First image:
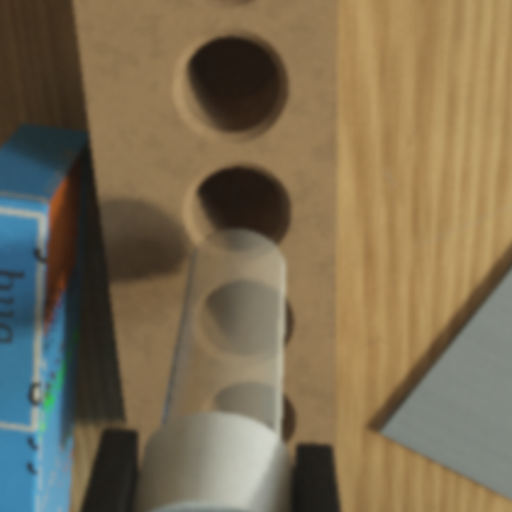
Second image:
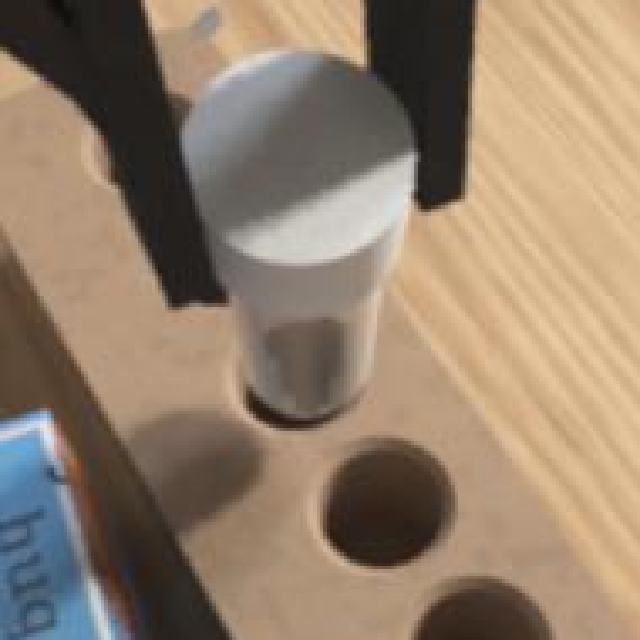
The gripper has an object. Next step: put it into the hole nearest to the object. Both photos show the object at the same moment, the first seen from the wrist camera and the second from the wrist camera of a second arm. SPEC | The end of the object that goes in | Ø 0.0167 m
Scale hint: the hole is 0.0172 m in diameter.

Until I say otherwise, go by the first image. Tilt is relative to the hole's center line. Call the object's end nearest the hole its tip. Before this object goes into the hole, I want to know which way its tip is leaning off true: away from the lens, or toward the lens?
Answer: Toward the lens
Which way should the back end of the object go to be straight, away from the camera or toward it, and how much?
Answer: Toward the camera, 11.1 degrees.
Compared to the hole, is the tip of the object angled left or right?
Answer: Right.
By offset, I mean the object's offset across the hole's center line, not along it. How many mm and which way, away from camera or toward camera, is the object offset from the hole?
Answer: 4.9 mm away from the camera.
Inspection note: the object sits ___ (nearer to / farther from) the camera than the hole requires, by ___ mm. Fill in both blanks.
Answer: Farther from, 4.9 mm
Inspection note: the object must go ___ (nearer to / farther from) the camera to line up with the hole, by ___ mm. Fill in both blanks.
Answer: Nearer to, 4.9 mm
